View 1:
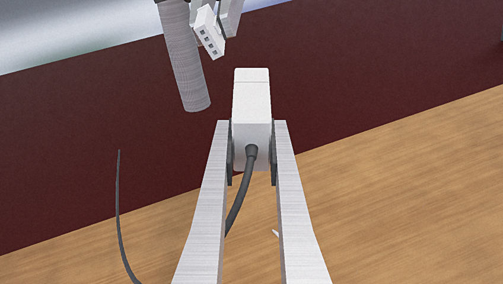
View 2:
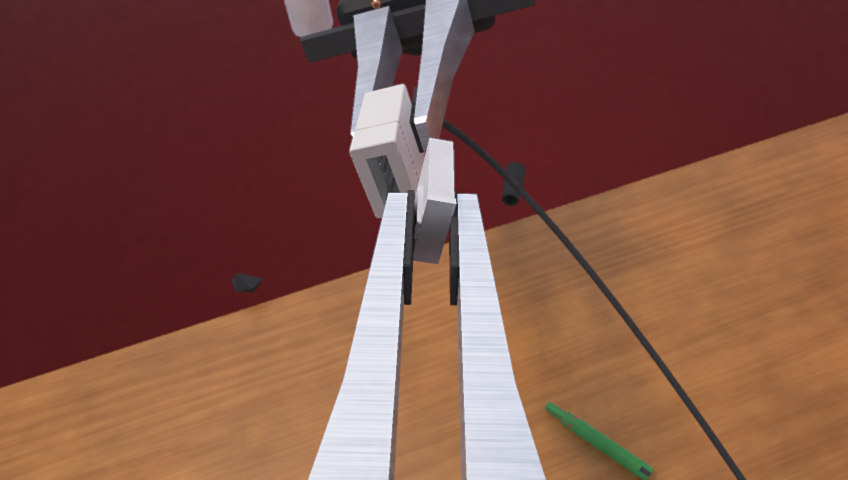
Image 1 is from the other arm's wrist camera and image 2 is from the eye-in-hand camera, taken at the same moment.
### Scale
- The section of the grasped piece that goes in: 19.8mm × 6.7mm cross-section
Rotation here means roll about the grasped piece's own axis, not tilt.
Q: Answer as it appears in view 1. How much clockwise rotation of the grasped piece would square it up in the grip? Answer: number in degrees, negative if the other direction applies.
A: 11
